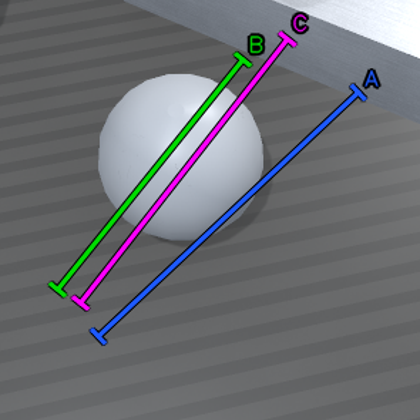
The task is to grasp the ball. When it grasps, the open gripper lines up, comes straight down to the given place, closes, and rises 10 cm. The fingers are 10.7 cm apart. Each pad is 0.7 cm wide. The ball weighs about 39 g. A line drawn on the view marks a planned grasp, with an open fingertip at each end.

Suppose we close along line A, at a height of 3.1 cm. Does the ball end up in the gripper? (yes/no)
no
